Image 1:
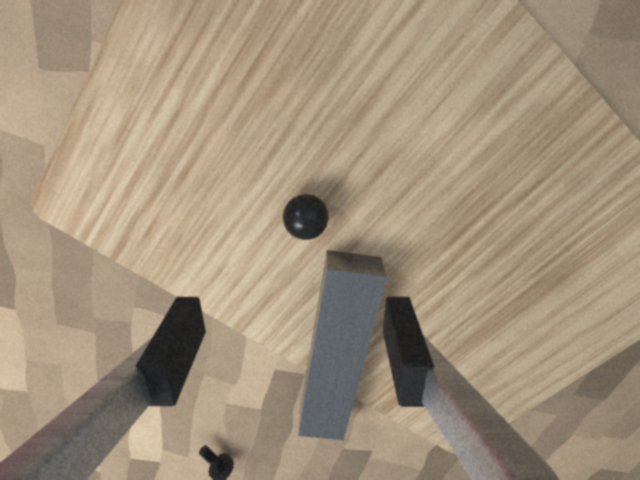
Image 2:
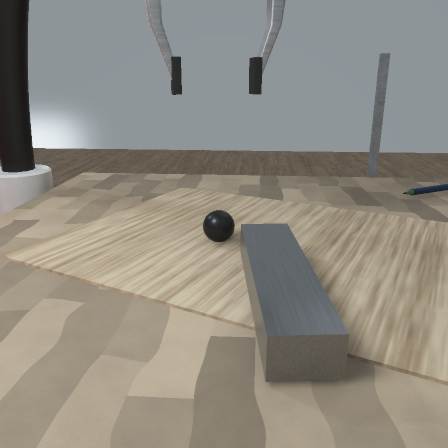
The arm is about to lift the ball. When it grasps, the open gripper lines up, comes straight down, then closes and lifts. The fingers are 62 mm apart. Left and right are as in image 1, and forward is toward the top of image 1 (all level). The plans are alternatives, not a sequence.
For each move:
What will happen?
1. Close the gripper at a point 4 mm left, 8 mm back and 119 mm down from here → It's held firmly, and lifts cleanly.
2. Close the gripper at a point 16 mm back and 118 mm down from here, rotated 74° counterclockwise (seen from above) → It's held firmly, and lifts cleanly.
